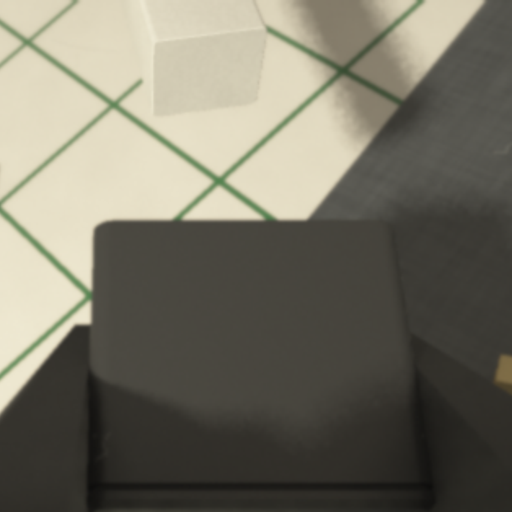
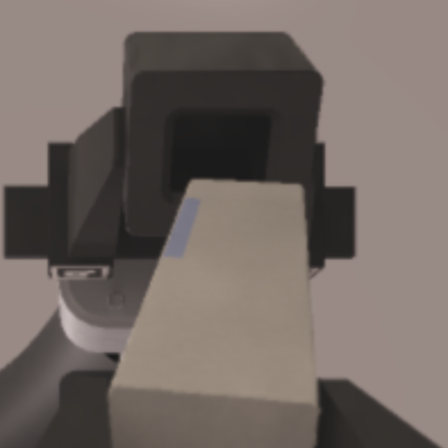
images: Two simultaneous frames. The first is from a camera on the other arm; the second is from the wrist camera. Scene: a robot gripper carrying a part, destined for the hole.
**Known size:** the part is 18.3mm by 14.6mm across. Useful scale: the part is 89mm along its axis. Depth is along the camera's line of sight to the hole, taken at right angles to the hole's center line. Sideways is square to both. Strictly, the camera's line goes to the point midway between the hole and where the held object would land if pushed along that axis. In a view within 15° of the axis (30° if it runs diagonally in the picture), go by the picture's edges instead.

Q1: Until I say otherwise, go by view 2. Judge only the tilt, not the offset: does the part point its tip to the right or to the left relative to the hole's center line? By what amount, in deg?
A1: right, 6°

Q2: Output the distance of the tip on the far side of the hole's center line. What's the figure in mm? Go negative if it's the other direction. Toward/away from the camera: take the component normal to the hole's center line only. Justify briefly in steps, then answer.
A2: View 2: tip at [242, 226], hole at [221, 157]
View 1: tip at [207, 74], hole at [229, 287]
Let g be the gap along the axis, d the offset away from view 2's camera, and s the offset to the right in view 2
s ≈ -0.7 mm
In view 2 it looks 11.6 mm out along the axis: 0.33 g + 0.94 d = 11.6
In view 1 it looks 34.6 mm out along the axis: 0.87 g + 0.42 d - 0.27 s = 34.6
Solving: g = 40.5 mm, d = -1.9 mm
So: -1.9

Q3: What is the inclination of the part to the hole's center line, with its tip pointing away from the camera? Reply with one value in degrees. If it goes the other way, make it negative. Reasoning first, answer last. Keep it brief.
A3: Tip at [242, 226]
50 mm back along its center line: [227, 324]
If it were straight, that would be at [295, 373]
The difference has a component of 64.9 px nearer to the camera
At about 6.97 px/mm, that's 64.9 / 6.97 = 9.3 mm
Its rear end leans asin(9.3 / 50) = 11° that way, so its tip points further from the camera
So: 11
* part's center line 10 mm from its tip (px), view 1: [194, 36]
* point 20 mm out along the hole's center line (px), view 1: [222, 171]
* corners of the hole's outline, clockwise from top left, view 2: [174, 117], [274, 118], [265, 195], [170, 195]
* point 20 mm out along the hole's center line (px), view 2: [233, 192]
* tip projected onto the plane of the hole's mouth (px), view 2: [214, 150]
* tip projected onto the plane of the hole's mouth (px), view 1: [217, 292]
